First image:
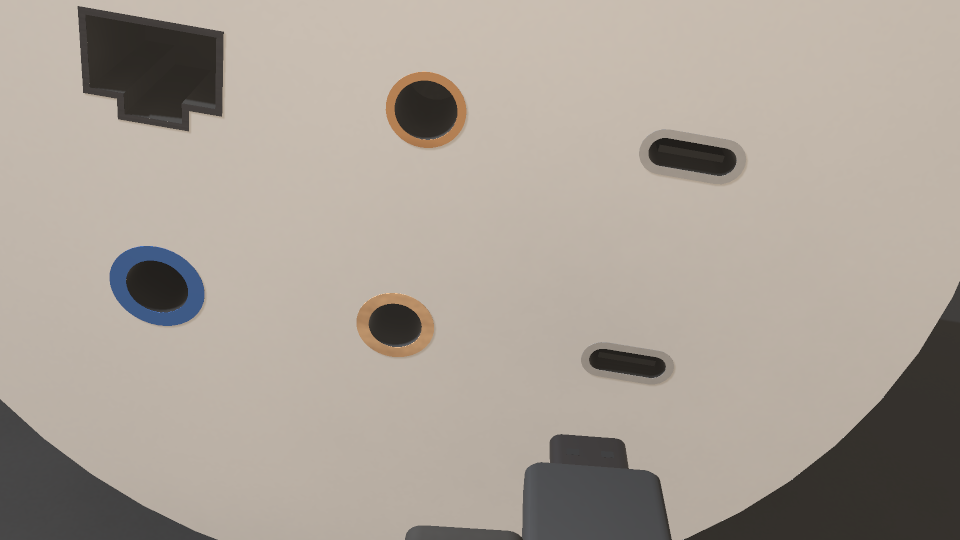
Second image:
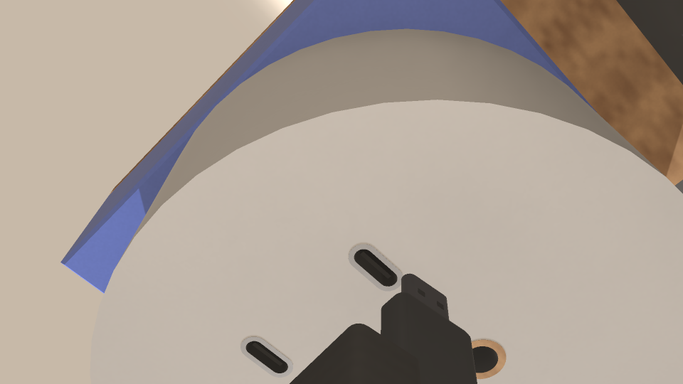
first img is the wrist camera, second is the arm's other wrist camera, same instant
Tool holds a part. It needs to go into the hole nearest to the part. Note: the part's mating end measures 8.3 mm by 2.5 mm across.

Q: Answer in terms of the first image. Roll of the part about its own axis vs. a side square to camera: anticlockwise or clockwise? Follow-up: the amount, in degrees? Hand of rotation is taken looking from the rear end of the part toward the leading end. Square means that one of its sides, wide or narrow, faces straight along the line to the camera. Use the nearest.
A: 10 deg clockwise

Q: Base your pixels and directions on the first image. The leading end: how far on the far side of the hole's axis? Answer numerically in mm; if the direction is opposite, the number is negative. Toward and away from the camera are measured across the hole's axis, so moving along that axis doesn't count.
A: 4.4

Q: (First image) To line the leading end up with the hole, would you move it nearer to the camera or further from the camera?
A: Nearer

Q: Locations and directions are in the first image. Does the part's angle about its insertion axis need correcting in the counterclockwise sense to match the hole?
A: No.

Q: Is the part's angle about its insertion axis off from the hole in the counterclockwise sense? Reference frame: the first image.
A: Yes.

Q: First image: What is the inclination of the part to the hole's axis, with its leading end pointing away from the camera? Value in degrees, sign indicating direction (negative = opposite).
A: 7

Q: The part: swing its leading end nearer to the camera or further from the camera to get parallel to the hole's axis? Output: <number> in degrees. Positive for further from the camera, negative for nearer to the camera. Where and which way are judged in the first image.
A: -7

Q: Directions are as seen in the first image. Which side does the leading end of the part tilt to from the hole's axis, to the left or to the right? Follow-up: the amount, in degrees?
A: 1 deg left
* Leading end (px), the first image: (587,444)
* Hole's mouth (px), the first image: (627,363)
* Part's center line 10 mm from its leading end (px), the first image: (592,503)
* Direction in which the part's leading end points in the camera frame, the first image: [0.05, -0.41, 0.91]
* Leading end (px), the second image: (424,288)
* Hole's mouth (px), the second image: (375,267)
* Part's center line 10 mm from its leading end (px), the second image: (427,337)
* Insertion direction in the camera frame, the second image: [0.00, -0.43, 0.90]
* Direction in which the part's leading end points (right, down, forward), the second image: [0.06, -0.52, 0.85]
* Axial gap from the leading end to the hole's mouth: 8.0 mm
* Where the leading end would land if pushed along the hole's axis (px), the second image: (418,260)
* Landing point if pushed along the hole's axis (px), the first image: (583,397)

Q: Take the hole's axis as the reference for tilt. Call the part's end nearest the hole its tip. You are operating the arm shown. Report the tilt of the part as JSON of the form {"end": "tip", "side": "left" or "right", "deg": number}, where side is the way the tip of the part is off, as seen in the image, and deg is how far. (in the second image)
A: {"end": "tip", "side": "right", "deg": 5}

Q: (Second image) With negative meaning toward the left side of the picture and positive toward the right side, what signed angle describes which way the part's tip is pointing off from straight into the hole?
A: +5°
